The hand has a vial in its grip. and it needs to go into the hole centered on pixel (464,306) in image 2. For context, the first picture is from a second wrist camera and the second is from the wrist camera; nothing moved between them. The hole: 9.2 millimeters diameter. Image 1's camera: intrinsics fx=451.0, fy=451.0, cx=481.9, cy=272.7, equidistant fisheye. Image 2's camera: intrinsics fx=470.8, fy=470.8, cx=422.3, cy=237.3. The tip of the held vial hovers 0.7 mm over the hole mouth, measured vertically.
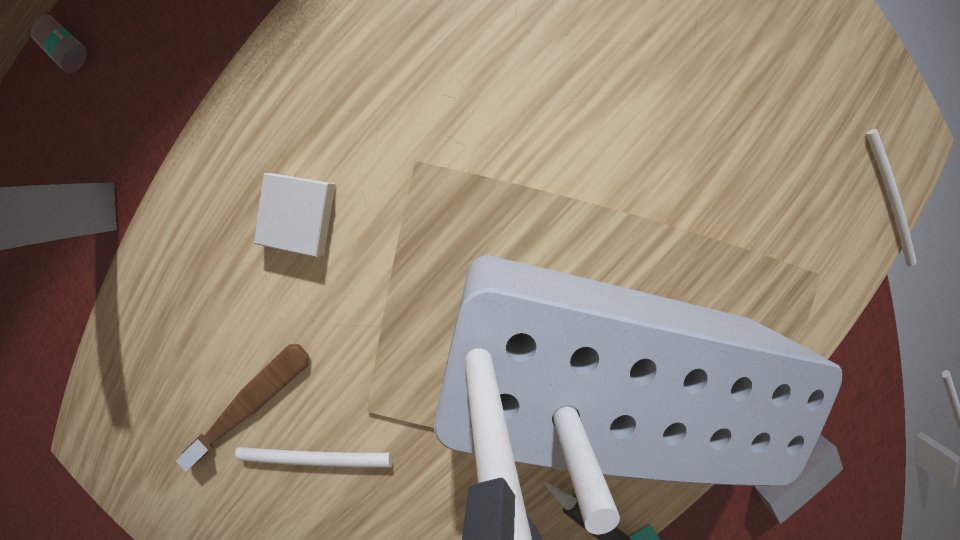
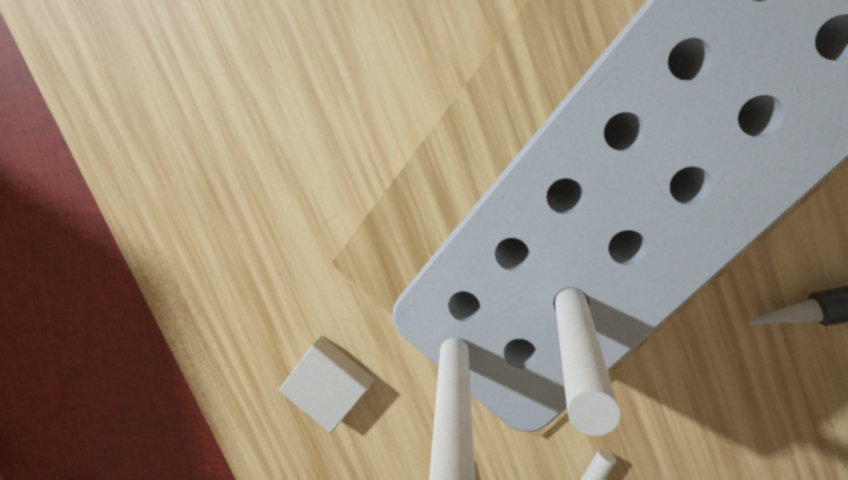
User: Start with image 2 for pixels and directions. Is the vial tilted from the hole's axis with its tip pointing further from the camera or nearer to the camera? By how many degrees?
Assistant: Further, 4.0°
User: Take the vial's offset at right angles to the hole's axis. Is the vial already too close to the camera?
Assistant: No
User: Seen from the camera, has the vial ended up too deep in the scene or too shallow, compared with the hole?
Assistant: Too deep
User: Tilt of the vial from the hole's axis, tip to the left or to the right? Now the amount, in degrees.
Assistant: Left, 8.0°
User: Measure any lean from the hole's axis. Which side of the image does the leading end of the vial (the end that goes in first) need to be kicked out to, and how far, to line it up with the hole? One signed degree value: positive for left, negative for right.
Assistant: -8.0°
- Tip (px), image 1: [478, 359]
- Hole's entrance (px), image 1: [521, 347]
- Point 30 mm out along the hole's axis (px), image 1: [531, 389]
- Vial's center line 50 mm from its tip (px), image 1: [496, 472]
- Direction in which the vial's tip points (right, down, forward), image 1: [-0.08, -0.30, 0.95]
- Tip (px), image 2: [454, 349]
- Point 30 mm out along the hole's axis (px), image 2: [444, 355]
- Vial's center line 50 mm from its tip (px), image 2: [452, 468]
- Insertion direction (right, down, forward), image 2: [0.23, -0.22, 0.95]
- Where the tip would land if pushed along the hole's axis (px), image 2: [454, 348]
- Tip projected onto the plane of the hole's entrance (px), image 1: [478, 358]
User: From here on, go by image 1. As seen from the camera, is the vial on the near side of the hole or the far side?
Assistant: far
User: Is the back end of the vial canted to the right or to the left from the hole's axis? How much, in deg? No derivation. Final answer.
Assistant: Right, 4.1°
